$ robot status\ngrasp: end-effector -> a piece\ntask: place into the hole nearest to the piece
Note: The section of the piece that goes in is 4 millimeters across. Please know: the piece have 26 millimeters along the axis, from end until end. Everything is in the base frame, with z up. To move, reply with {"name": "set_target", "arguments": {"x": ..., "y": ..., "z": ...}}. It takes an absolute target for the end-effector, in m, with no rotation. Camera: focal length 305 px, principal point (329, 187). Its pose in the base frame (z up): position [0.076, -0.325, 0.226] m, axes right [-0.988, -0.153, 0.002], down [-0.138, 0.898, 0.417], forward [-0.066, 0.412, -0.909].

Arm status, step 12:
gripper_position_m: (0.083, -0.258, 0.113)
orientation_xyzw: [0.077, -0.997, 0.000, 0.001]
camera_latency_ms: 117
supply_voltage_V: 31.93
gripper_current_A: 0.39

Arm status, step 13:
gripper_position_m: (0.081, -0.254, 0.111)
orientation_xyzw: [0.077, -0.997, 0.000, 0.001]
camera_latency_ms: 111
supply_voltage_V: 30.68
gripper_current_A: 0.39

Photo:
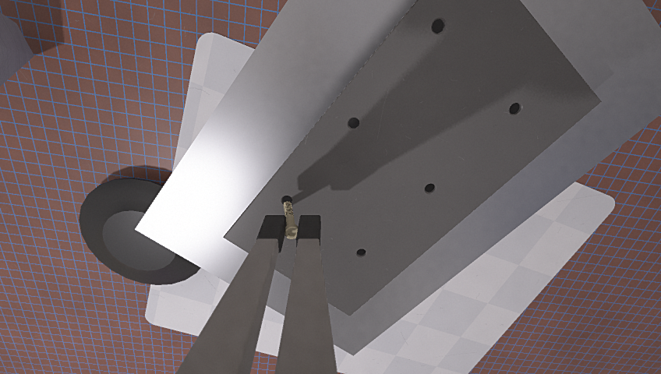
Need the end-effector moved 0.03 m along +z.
{"name": "set_target", "arguments": {"x": 0.081, "y": -0.254, "z": 0.141}}
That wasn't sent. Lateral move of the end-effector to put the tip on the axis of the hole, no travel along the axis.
{"name": "set_target", "arguments": {"x": 0.081, "y": -0.256, "z": 0.111}}
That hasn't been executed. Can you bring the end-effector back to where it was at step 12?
{"name": "set_target", "arguments": {"x": 0.083, "y": -0.258, "z": 0.113}}
